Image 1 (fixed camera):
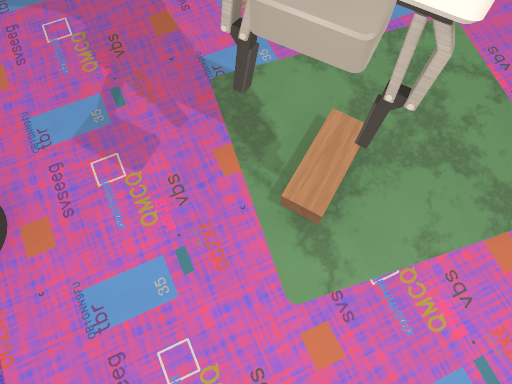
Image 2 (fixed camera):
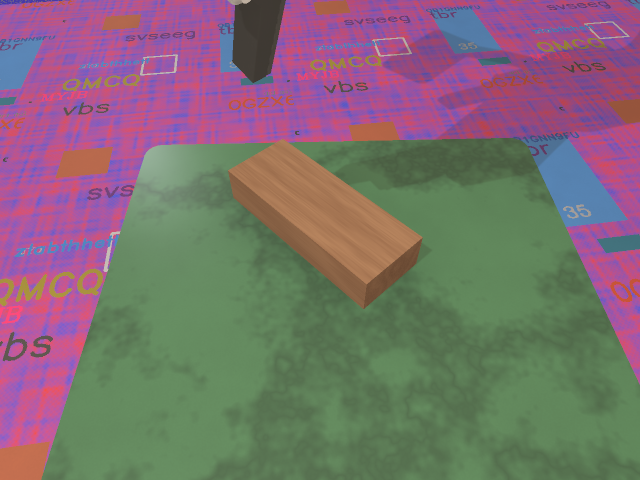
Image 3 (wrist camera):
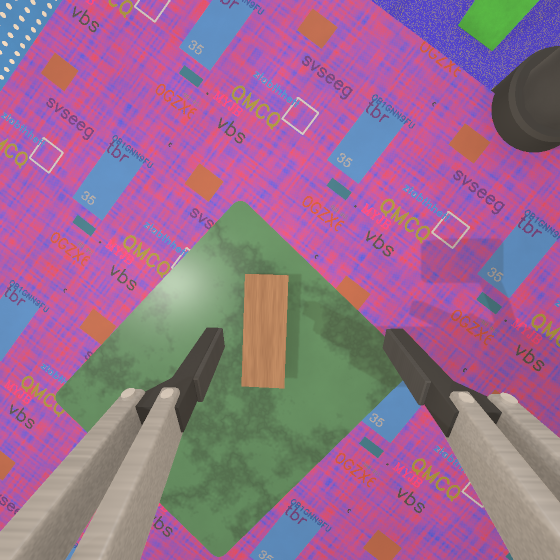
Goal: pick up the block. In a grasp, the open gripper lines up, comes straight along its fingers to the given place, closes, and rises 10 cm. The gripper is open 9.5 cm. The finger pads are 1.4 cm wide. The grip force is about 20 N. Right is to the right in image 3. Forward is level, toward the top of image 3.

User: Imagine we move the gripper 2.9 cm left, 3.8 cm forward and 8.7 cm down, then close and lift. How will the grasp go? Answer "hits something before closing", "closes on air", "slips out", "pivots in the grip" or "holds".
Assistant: holds

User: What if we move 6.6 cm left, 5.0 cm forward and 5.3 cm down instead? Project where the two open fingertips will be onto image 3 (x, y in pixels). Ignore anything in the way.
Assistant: (164, 260) and (276, 260)

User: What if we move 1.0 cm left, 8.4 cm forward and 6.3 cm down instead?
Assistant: (232, 222) and (341, 221)

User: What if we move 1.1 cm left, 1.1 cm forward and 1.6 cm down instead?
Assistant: (214, 314) and (356, 315)

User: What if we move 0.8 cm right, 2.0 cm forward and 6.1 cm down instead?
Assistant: (253, 295) and (362, 295)

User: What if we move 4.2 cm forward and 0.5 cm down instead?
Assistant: (226, 268) and (380, 267)

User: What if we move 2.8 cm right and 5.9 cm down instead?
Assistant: (275, 317) and (386, 318)

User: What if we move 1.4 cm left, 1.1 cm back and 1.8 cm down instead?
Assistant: (211, 344) and (350, 345)

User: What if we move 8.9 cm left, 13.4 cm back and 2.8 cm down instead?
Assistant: (119, 501) and (244, 505)
